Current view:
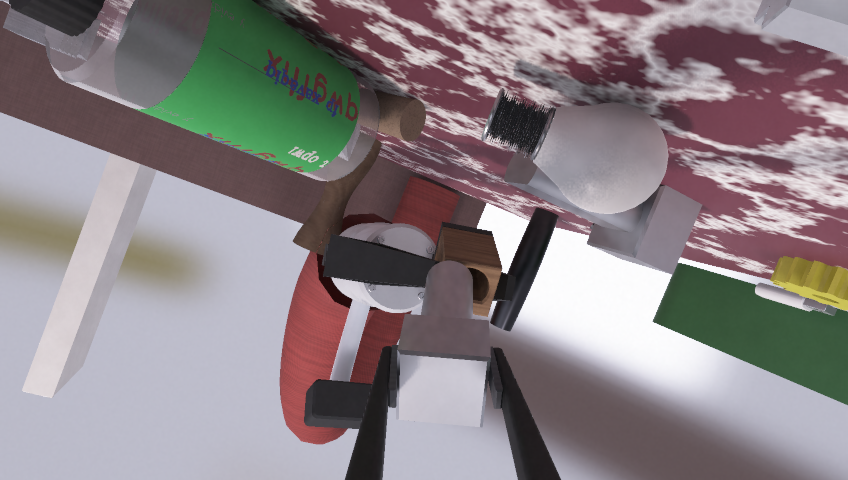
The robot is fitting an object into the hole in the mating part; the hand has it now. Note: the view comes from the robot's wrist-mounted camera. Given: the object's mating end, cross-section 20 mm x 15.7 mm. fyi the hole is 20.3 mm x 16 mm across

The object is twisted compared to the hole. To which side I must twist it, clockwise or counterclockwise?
Clockwise

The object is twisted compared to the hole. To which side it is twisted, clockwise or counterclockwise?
Counterclockwise

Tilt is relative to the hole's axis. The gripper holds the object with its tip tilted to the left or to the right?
The tip is tilted to the right.

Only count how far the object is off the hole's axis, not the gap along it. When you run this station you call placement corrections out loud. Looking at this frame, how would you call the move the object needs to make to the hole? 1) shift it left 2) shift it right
2

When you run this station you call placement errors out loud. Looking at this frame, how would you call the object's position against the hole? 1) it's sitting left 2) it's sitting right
1

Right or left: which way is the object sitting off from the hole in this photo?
left

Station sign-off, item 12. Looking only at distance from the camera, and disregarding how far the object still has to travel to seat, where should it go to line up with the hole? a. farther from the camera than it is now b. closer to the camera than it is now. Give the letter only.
a

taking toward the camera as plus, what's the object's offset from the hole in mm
+8.8 mm

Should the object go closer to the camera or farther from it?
Farther
